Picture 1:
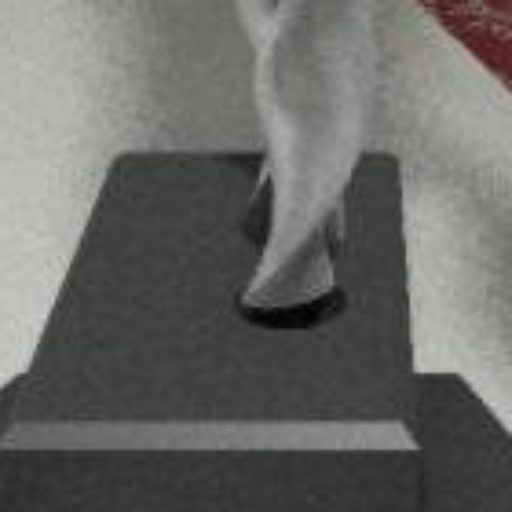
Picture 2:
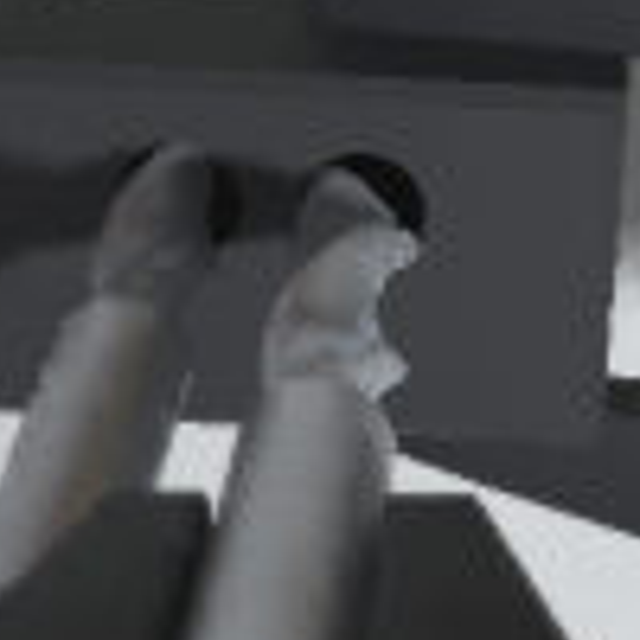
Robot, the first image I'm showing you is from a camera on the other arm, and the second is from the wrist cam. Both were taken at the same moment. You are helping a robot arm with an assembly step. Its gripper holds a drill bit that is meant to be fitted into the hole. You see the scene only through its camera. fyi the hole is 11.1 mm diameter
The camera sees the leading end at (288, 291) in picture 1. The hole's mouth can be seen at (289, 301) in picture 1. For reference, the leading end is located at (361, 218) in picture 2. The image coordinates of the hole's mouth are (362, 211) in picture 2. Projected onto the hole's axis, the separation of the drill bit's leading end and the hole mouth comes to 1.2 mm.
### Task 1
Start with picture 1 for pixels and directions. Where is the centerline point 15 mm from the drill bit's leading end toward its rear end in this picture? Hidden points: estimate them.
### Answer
(307, 147)

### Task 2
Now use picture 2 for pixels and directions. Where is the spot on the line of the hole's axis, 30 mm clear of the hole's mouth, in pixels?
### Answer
(328, 385)

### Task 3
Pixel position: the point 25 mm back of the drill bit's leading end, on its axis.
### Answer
(341, 320)

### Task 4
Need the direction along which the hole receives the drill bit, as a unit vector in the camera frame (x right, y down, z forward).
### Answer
[0.04, -0.59, 0.81]

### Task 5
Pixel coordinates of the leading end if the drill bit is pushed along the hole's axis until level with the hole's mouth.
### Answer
(362, 212)

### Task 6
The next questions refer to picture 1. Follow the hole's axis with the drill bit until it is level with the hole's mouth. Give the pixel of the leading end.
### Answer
(288, 301)

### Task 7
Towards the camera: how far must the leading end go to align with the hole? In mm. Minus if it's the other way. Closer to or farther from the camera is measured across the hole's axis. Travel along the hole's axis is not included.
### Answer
0.0
